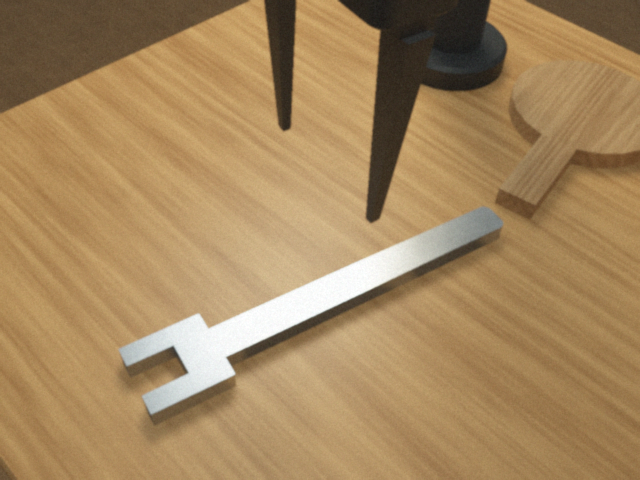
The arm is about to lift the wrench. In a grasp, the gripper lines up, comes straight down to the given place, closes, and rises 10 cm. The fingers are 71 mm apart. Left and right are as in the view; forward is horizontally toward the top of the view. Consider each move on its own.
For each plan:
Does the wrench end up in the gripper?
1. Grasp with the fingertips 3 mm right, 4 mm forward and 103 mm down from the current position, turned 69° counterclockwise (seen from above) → No.
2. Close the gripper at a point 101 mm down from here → Yes.
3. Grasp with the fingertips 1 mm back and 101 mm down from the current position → Yes.
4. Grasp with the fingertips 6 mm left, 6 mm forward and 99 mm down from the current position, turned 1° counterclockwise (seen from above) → Yes.
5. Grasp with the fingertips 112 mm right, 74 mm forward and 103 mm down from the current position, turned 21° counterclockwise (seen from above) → No.
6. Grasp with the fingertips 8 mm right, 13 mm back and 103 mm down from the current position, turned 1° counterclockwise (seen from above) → Yes.
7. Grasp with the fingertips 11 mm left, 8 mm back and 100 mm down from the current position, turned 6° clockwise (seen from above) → Yes.
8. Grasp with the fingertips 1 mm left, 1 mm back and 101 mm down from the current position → Yes.
